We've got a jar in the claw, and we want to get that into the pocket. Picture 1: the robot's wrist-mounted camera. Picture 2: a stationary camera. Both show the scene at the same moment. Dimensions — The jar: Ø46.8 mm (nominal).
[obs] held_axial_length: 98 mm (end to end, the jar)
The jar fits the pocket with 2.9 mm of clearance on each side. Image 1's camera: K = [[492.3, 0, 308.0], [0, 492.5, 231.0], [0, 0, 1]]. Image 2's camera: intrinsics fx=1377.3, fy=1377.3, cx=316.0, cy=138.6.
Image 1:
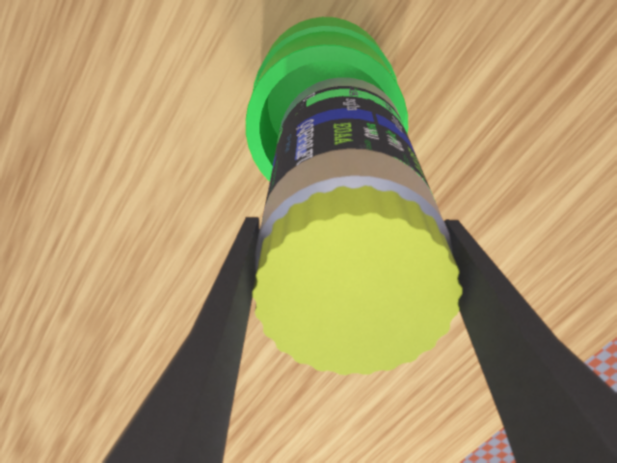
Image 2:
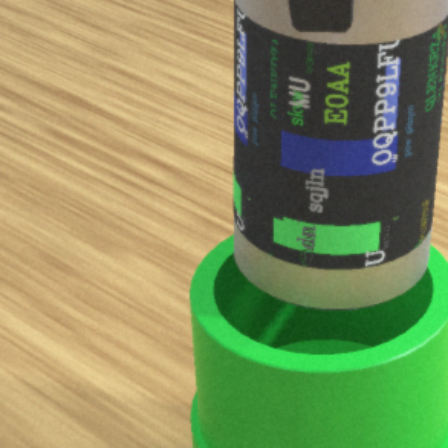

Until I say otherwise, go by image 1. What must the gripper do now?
Tilt the jar's rear end 2.7° toward the viewer, pivoting on its leading end. Shift the jar 5.3 mm to the left. Then slide it straight in.
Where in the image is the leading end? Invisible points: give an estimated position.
(340, 138)
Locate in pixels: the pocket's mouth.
(326, 131)
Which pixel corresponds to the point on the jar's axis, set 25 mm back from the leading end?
(343, 164)
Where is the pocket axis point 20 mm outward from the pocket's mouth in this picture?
(327, 148)
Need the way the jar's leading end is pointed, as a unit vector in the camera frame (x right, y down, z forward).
[0.02, -0.52, 0.85]
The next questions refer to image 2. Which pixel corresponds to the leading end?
(331, 255)
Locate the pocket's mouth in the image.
(323, 284)
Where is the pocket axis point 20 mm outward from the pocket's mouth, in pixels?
(322, 214)
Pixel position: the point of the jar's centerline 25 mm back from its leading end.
(335, 167)
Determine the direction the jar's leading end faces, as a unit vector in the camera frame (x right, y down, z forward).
[-0.03, 0.86, 0.51]
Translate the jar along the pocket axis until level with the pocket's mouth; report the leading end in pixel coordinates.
(331, 271)
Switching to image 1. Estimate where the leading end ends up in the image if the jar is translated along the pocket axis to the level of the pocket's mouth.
(340, 134)
